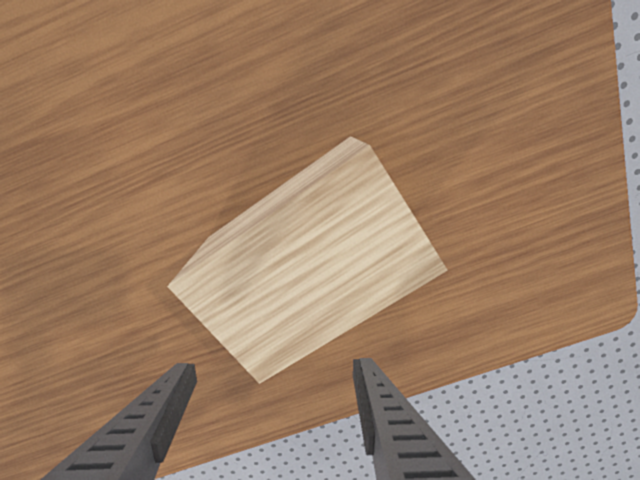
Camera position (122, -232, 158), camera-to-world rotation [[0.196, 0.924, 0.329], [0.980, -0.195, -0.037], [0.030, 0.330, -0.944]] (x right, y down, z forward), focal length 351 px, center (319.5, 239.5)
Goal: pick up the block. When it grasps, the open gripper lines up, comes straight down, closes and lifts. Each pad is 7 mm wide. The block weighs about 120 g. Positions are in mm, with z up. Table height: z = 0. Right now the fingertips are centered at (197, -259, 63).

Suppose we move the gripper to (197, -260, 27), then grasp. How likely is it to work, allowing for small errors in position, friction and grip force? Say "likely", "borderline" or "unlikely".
unlikely

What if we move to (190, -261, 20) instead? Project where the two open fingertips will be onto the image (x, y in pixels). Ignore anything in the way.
(217, 293) and (334, 290)

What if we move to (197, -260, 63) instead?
(195, 372) and (351, 367)

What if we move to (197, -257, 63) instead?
(203, 370) and (359, 366)

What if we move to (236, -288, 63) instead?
(152, 473) and (292, 468)

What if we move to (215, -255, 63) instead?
(224, 413) and (372, 408)

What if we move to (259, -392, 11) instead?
(22, 444) and (118, 441)
